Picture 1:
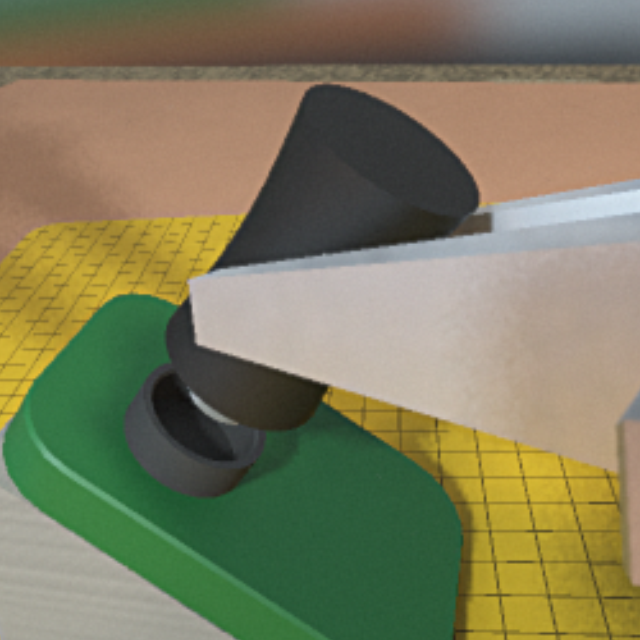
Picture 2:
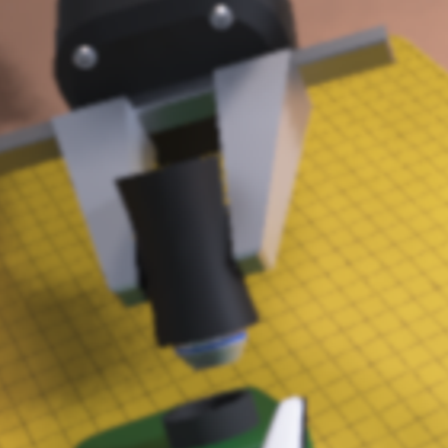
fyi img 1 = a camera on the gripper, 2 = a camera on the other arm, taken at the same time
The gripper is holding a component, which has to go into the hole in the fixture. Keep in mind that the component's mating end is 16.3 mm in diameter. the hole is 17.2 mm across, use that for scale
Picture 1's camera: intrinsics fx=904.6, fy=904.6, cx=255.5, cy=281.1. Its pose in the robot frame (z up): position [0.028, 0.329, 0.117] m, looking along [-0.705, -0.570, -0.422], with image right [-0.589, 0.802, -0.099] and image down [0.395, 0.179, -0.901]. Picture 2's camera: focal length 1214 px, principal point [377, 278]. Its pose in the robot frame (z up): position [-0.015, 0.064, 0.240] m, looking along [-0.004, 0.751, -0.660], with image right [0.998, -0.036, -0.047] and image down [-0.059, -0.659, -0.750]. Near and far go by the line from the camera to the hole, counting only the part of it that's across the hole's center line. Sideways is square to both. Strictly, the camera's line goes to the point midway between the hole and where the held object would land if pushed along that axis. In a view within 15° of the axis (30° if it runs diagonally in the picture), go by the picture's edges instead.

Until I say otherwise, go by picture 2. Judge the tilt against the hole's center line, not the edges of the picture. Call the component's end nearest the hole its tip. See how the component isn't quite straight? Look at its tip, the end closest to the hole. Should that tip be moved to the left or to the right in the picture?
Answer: Right
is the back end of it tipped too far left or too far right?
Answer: right
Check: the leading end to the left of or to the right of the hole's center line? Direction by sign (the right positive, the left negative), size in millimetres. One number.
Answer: +4.6
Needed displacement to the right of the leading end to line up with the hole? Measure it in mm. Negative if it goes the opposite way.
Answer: -4.6
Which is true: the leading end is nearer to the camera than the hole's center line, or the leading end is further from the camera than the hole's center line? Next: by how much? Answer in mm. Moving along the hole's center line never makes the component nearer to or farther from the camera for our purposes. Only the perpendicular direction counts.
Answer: further, 0.6 mm
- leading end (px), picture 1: [222, 394]
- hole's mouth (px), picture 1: [206, 412]
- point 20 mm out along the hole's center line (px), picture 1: [271, 320]
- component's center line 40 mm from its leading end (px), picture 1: [371, 177]
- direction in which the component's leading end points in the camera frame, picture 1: [-0.46, 0.70, 0.54]
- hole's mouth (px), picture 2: [206, 404]
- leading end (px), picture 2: [215, 363]
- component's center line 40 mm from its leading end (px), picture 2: [171, 187]
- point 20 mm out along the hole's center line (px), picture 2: [180, 318]
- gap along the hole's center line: 8.1 mm
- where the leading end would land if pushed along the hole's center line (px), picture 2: [226, 397]
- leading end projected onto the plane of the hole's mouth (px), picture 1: [196, 430]
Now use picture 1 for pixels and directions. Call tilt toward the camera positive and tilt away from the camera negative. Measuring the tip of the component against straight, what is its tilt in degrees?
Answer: -2.5°
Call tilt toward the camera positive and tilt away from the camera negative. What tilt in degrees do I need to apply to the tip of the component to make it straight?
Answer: +2.5°
